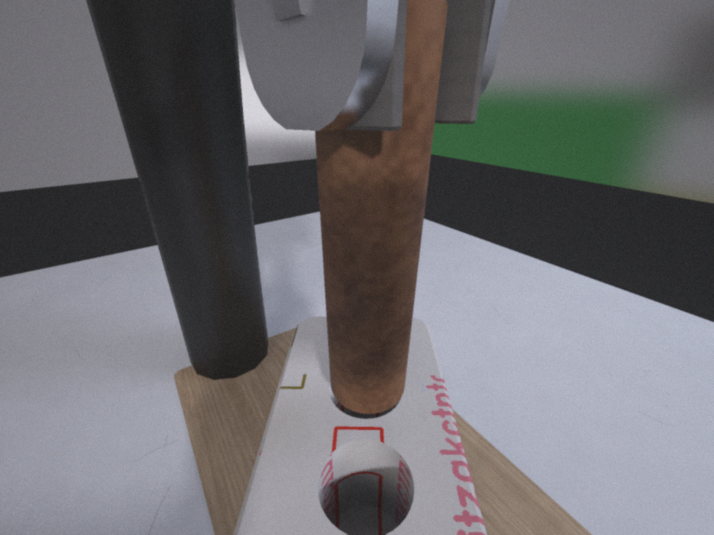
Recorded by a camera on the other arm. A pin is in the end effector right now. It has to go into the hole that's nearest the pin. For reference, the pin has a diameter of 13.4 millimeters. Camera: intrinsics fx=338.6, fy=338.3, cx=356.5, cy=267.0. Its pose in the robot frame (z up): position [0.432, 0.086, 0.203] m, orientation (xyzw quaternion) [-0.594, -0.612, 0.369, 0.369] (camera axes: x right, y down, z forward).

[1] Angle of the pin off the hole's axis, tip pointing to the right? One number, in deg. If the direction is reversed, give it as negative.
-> -1
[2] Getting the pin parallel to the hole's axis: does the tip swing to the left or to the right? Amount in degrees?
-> right, 1 degree
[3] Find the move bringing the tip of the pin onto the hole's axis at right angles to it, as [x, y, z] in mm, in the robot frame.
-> [-5.3, -0.3, 0.0]
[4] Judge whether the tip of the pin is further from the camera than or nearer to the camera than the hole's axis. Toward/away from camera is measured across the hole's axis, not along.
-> nearer
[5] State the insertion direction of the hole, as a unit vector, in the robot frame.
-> [0.00, 0.02, -1.00]
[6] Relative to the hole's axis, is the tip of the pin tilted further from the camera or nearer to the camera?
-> further
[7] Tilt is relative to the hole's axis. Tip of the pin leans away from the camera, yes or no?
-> Yes
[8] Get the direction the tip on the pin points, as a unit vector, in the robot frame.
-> [-0.08, 0.01, -1.00]
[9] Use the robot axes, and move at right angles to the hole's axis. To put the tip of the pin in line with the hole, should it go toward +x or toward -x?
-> -x
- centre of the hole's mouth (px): (365, 388)
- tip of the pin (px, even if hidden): (367, 384)
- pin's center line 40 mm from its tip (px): (372, 162)
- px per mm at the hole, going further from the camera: 3.8
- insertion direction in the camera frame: [0.01, 0.89, 0.45]
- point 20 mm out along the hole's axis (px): (366, 306)
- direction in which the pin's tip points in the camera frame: [0.00, 0.85, 0.53]
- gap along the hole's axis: 6.5 mm
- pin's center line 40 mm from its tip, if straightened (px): (369, 156)
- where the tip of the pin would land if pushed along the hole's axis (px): (367, 409)
